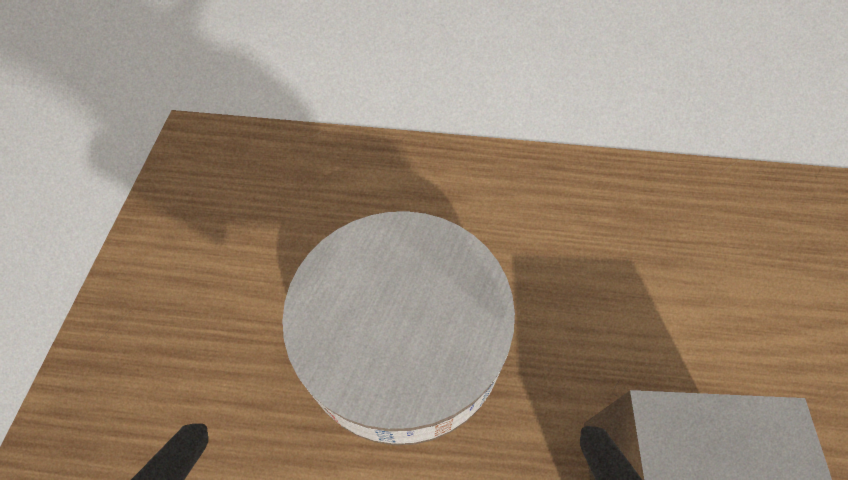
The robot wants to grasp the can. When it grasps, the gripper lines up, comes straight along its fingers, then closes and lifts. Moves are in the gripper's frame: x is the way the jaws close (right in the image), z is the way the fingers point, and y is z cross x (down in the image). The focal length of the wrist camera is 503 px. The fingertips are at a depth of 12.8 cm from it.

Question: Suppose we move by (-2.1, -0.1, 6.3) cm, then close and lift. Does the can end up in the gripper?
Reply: No.
